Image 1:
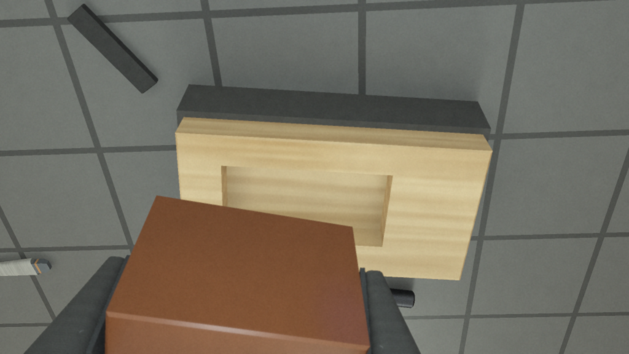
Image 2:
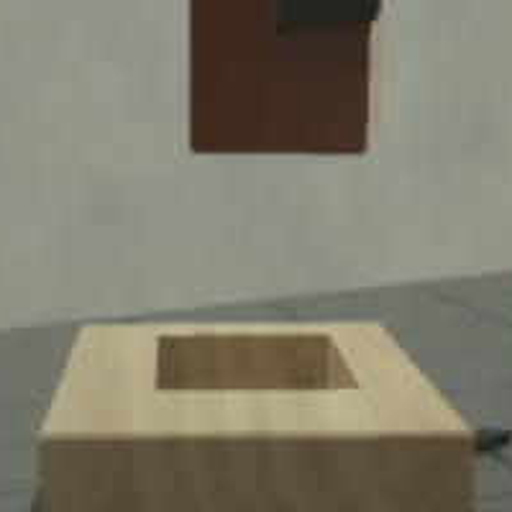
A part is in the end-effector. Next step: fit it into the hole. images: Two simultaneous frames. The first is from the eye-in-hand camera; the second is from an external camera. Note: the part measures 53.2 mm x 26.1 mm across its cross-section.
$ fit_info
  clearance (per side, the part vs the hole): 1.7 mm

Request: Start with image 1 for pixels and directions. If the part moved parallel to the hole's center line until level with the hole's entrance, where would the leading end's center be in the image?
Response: (261, 187)

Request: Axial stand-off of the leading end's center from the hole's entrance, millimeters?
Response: 33.0 mm

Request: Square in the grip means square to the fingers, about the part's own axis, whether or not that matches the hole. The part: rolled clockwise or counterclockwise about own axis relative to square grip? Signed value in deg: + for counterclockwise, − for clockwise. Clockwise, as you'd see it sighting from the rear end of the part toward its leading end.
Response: -8.6

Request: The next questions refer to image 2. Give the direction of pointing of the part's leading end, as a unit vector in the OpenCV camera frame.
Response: [0.00, 0.96, 0.28]

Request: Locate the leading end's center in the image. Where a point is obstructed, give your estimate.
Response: (292, 141)

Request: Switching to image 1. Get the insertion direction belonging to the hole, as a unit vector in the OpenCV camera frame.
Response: [0.01, -0.50, 0.86]

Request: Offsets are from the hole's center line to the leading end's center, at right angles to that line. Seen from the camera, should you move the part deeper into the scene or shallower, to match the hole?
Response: Deeper

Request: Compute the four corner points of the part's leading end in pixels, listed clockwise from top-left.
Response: (159, 196), (349, 226), (329, 293), (153, 268)

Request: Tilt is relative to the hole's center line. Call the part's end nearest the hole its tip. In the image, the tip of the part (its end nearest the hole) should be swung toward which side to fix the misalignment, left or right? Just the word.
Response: right

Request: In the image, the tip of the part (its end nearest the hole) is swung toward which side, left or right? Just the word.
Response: left

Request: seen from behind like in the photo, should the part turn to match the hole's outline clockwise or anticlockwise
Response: anticlockwise

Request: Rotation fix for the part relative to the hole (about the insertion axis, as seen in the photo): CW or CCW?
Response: CCW

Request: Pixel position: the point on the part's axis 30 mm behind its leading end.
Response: (239, 326)

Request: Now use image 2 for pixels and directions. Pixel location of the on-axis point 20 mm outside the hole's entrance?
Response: (250, 231)

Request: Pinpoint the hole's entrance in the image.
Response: (249, 359)

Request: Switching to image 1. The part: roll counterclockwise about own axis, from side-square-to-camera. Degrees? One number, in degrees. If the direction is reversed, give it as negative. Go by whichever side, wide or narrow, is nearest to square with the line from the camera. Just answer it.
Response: -2.5

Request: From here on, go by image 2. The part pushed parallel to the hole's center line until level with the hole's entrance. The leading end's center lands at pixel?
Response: (290, 345)

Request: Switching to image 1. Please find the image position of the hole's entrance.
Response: (305, 208)

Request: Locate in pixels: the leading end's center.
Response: (249, 248)

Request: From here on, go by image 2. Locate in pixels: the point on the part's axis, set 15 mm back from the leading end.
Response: (294, 45)
